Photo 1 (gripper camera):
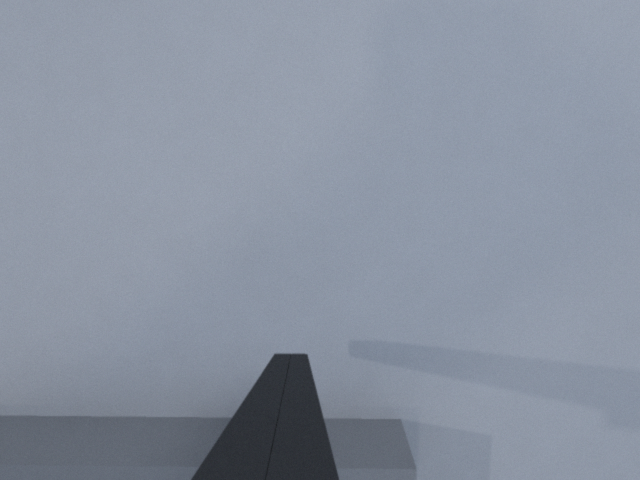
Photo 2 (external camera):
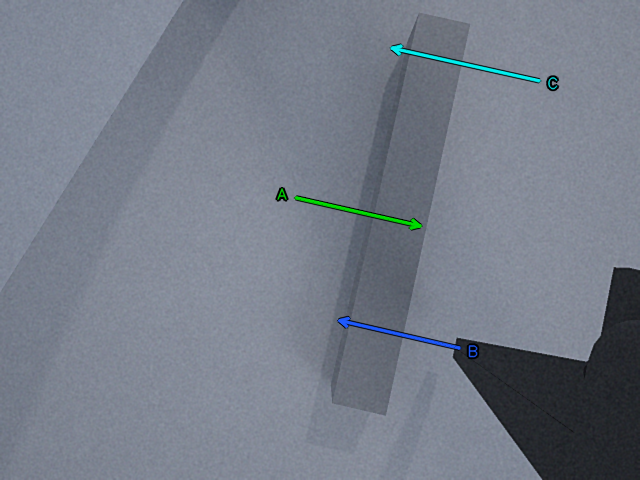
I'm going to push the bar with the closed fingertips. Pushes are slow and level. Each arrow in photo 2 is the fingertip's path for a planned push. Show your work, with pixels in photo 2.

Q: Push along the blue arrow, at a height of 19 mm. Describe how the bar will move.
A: Center of mass: (397, 212)
Path: (459, 347) to (339, 320)
Looking along the push, its line passes 62 mm left of the center of mass.
Pushing on the left turns it clockwise.
Answer: It slides, and turns clockwise by about 15° (seen from above).
